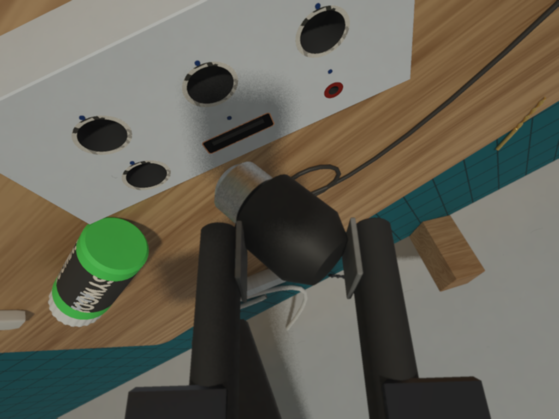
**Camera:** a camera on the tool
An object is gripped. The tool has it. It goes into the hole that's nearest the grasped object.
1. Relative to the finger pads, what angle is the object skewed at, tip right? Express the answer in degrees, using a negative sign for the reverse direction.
-45

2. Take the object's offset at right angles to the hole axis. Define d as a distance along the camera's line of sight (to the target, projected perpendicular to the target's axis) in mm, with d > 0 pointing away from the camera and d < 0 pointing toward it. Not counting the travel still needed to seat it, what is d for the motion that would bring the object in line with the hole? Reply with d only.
7

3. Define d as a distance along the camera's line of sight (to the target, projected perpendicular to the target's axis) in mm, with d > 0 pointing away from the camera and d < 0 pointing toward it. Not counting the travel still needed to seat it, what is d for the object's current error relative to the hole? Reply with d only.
-7

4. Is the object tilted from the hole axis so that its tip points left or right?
Left

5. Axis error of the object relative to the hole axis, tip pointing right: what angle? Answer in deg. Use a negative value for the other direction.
-28

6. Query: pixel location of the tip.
[230, 181]

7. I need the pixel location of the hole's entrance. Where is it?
[210, 85]

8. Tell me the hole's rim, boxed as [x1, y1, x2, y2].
[186, 65, 233, 103]

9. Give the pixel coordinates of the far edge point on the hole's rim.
[216, 102]

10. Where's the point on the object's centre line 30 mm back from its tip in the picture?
[306, 243]

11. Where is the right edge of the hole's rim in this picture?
[233, 78]

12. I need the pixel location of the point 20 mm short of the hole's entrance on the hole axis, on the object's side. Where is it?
[225, 125]

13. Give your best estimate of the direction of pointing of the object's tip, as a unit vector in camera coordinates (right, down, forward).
[-0.73, -0.58, 0.35]

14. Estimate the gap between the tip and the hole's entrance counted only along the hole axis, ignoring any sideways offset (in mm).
47 mm

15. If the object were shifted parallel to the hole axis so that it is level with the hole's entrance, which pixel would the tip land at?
[193, 75]
